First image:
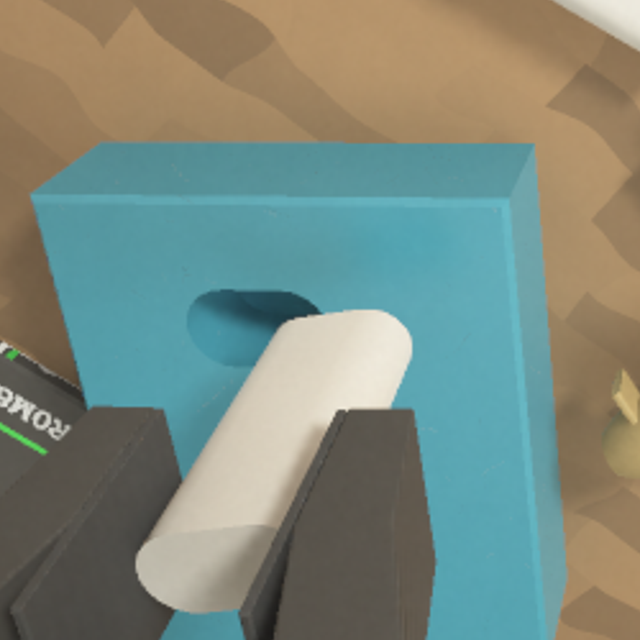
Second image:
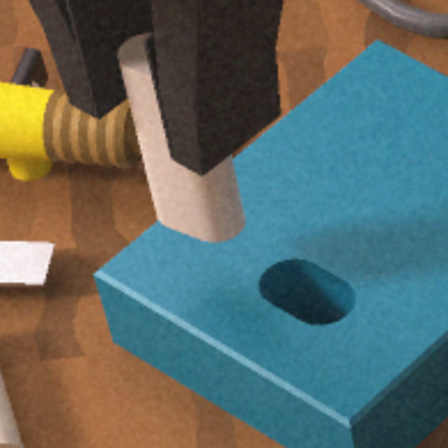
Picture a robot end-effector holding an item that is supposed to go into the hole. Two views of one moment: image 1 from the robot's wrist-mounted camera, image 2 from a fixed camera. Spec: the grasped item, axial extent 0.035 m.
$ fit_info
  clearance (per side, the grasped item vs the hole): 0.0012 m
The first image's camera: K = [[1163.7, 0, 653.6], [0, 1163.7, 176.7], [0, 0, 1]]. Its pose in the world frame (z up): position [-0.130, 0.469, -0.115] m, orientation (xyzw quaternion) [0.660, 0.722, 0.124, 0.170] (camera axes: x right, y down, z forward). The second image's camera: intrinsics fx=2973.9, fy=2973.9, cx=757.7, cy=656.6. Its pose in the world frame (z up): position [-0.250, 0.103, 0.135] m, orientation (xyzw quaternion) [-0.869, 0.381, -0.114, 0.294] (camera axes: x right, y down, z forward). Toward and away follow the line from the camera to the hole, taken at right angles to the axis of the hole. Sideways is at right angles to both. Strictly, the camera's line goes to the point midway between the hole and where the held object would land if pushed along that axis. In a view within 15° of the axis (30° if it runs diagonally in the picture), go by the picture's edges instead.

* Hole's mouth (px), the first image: [257, 329]
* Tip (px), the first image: [342, 347]
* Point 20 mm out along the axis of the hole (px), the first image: [188, 422]
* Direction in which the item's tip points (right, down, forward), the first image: [0.05, -0.43, 0.90]
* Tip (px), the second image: [201, 217]
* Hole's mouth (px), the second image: [307, 291]
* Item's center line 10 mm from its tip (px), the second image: [190, 173]
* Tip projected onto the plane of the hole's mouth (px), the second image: [214, 271]
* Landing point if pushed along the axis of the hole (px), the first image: [376, 290]
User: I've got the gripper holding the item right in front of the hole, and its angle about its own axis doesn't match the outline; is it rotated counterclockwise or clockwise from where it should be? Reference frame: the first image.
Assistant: It's rotated 9° counterclockwise from where it should be.
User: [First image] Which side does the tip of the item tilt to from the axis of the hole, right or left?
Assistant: Left
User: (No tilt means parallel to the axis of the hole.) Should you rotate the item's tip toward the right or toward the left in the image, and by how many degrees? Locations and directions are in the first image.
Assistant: Toward the right, 2°
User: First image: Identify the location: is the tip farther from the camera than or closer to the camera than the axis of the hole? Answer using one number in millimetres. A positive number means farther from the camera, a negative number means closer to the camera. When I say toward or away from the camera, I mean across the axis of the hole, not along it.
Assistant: -15
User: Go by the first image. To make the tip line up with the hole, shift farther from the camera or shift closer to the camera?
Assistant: Farther
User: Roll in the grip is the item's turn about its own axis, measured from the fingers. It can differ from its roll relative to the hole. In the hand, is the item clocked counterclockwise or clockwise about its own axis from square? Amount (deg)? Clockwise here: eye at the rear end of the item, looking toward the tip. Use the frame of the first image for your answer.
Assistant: Counterclockwise, 9 degrees
